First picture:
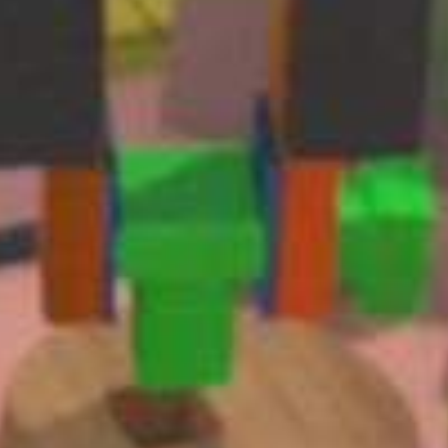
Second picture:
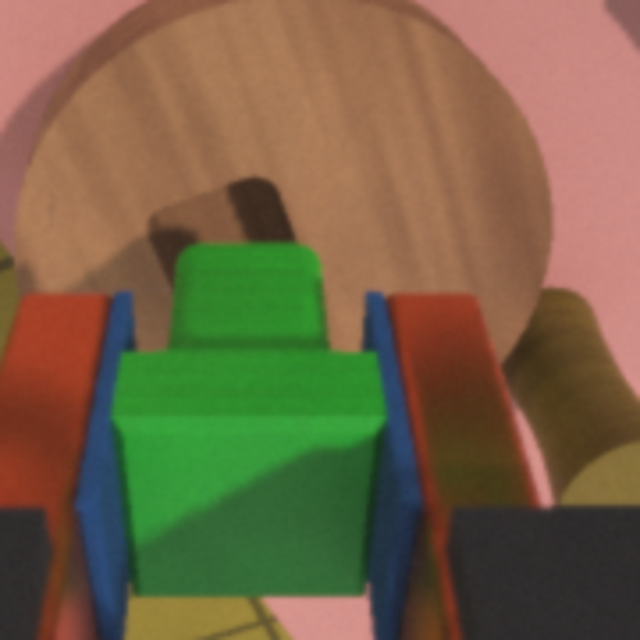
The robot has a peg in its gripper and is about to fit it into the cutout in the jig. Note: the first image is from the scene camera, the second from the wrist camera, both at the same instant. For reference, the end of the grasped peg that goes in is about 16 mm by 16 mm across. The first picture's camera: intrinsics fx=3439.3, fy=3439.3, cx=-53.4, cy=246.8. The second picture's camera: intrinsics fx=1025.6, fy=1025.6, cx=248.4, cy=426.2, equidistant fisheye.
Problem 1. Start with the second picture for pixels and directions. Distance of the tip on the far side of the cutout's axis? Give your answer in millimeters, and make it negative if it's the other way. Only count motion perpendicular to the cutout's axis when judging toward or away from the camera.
0.8
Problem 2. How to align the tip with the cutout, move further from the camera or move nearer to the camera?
Nearer
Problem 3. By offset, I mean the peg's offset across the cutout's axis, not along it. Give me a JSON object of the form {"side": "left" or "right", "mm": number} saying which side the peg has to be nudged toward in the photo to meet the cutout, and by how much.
{"side": "left", "mm": 1.4}
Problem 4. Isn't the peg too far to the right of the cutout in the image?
Yes
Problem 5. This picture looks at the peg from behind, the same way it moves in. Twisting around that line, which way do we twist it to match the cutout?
Counterclockwise.
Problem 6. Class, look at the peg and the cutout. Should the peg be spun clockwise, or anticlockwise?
anticlockwise
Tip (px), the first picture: [180, 356]
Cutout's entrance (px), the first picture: [163, 413]
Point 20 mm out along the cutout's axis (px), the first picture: [176, 313]
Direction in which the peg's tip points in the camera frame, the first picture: [0.02, 0.80, 0.60]
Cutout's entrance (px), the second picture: [227, 250]
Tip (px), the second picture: [248, 305]
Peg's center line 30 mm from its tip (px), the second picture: [248, 489]
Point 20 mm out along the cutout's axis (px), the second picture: [240, 338]
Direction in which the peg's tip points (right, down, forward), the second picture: [0.00, -0.65, 0.76]
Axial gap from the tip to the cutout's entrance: 12.1 mm
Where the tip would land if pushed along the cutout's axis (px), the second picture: [240, 254]
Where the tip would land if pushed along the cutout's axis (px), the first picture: [172, 416]
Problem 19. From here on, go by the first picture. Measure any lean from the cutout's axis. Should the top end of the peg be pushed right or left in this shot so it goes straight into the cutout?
Right.
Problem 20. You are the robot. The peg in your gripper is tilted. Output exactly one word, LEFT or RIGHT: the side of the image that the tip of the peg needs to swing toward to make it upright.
LEFT
